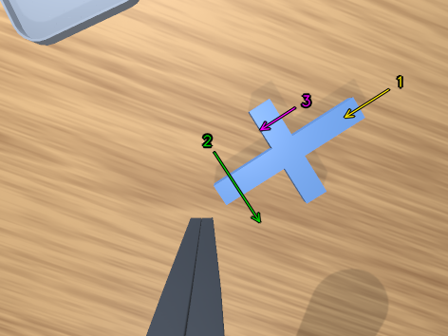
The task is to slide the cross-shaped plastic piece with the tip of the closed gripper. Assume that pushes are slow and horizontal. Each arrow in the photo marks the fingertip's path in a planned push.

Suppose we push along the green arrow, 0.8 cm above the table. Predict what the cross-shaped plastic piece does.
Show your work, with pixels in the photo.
The push goes from (214, 152) to (259, 221).
In the photo, it goes mostly down.
The center of mass is at (287, 151).
The push's line passes left of the center of mass.
Pushing down, left of the center of mass, turns it counterclockwise.
Answer: It slides, and turns counterclockwise by about 40° (seen from above).
